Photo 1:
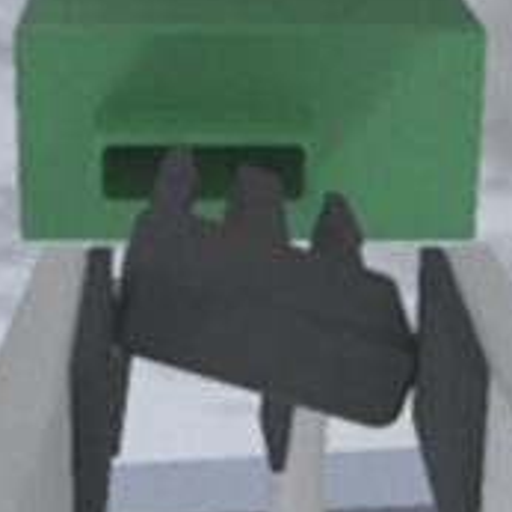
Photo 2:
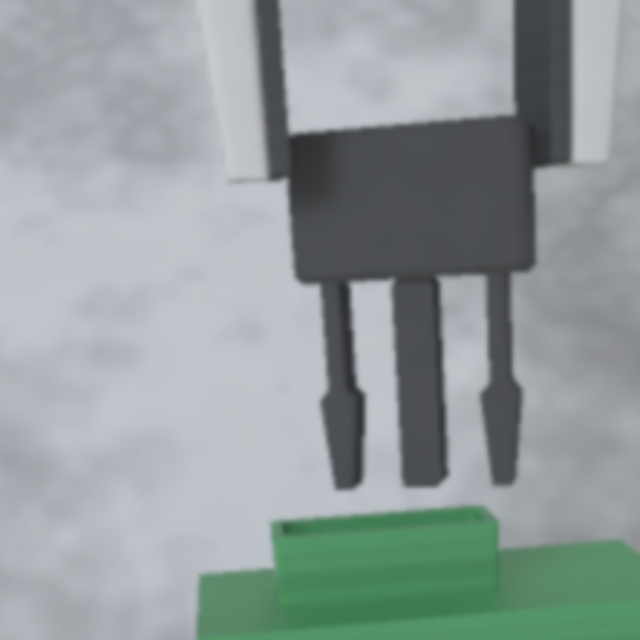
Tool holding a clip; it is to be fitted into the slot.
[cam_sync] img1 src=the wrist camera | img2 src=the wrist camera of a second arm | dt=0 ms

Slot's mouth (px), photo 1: (203, 173)
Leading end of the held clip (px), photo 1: (250, 194)
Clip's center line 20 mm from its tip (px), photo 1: (257, 256)
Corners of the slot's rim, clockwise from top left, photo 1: (100, 144), (306, 144), (305, 201), (101, 201)
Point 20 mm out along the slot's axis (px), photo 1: (204, 240)
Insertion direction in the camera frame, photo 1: [0.00, -0.27, 0.96]
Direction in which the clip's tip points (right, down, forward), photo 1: [0.00, -0.22, 0.98]
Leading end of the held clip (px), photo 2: (426, 484)
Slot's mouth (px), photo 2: (382, 521)
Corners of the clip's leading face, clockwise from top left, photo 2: (333, 491), (345, 482), (517, 477), (511, 486)
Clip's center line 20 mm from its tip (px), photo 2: (418, 325)
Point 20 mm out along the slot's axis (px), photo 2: (373, 366)
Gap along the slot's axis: 4.7 mm
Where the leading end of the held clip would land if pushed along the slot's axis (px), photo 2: (427, 519)
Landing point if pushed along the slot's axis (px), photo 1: (249, 179)
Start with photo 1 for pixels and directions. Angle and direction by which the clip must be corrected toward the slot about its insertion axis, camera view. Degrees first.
18.2° counterclockwise
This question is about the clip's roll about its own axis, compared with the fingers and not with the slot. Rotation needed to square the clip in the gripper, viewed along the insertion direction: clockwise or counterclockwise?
Counterclockwise
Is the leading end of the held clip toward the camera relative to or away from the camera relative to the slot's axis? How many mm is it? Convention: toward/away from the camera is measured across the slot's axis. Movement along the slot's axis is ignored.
1.2 mm away
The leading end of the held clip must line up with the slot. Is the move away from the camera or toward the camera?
Toward
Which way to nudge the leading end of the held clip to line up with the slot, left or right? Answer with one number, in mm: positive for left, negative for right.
5.9
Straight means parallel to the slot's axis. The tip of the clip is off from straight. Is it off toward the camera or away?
away
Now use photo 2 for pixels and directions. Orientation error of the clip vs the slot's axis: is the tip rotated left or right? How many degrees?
0.5° right
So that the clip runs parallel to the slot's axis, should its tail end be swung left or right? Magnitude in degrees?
0.5° right
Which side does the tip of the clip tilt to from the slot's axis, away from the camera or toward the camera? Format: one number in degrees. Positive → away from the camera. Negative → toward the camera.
-3.1
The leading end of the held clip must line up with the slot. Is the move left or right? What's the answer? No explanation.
Left
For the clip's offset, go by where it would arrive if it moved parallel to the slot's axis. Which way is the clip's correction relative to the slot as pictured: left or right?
Left
